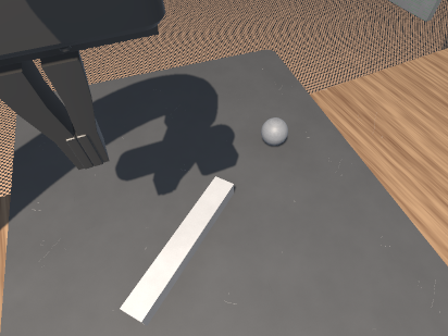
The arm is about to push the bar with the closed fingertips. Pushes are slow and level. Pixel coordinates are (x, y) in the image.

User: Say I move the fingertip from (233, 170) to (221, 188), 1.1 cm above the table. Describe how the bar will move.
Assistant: It slides along with almost no turn.
